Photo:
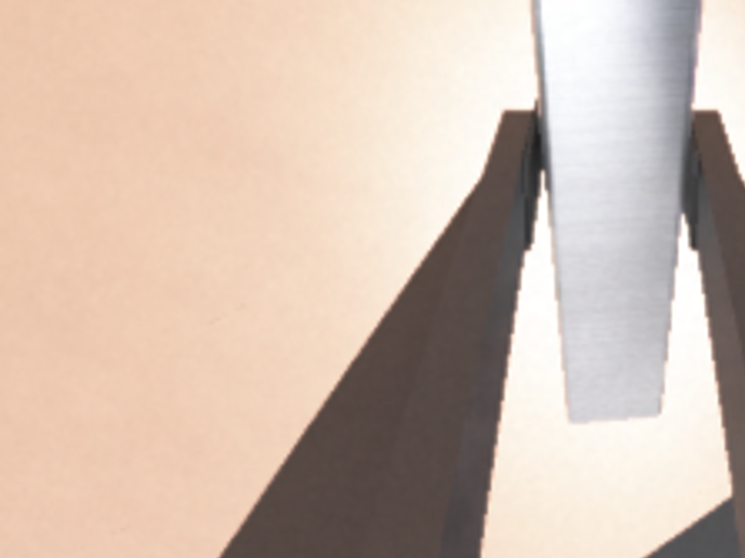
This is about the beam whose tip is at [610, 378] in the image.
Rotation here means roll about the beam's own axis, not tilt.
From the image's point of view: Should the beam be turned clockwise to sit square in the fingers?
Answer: yes
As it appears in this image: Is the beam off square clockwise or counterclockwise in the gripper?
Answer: counterclockwise
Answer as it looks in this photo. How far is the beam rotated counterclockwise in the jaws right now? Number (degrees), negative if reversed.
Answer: 5.4
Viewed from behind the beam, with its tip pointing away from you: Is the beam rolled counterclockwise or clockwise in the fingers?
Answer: counterclockwise
